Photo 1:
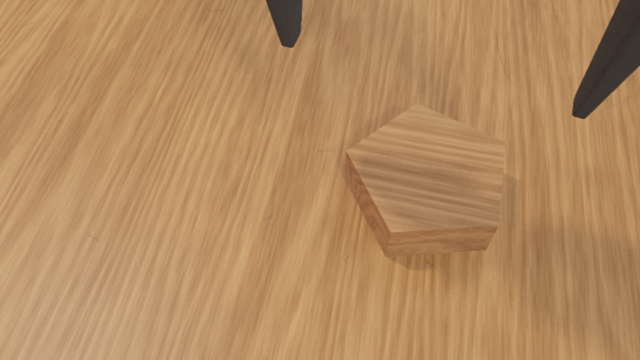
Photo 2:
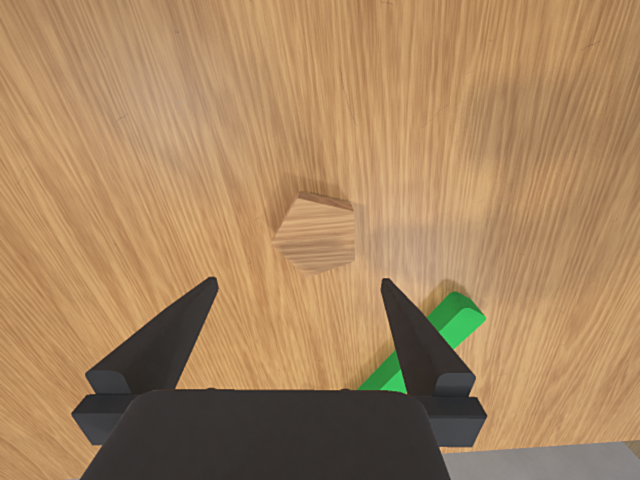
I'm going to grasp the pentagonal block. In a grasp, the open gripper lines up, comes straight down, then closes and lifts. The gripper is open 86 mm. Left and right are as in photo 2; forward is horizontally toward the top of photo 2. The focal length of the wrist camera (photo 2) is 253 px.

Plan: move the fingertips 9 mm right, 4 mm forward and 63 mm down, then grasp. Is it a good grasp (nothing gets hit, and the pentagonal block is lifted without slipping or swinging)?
Yes

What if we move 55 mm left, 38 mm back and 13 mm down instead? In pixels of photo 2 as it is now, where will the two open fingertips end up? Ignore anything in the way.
[149, 321] and [284, 322]
